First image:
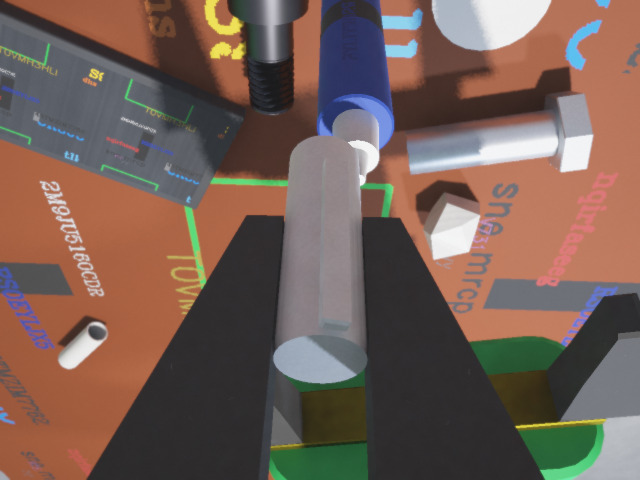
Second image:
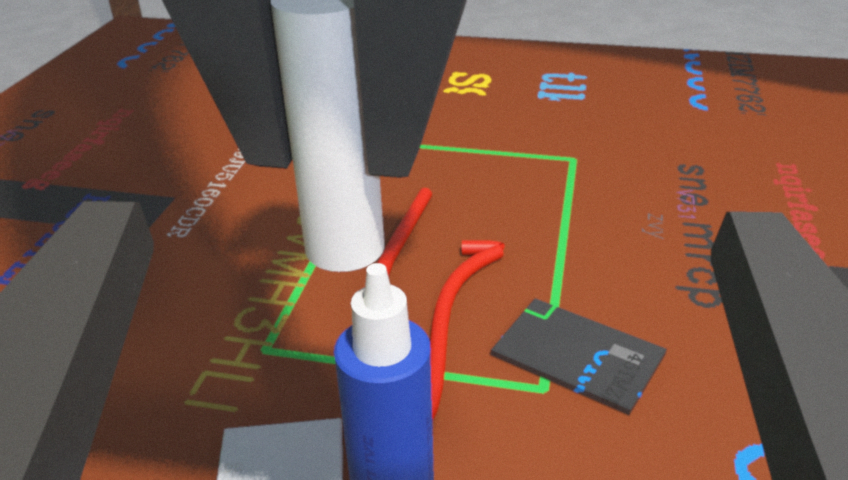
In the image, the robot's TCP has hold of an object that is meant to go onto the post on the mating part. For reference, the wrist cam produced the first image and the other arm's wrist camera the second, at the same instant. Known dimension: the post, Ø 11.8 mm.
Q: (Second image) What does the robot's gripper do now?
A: Shift the object 5.7 mm right and 7.5 mm towards the camera. Then push it straight on.
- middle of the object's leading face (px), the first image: x=324, y=162
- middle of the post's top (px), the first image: x=357, y=180
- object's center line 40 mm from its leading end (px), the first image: x=321, y=310
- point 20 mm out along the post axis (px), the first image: x=360, y=245
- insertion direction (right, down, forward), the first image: [0.02, -0.73, 0.68]
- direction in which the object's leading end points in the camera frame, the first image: [0.02, -0.73, 0.68]
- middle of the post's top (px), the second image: x=376, y=269
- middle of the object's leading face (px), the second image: x=344, y=248
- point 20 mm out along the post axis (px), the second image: x=369, y=179
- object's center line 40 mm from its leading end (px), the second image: x=325, y=56
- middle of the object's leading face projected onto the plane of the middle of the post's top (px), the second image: x=345, y=248
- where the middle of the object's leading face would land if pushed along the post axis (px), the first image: x=324, y=161
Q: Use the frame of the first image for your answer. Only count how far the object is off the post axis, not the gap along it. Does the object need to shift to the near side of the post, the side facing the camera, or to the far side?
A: far
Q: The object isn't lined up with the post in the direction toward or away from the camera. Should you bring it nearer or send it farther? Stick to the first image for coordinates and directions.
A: Farther
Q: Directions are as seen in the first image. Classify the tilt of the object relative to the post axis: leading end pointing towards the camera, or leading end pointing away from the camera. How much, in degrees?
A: 0°
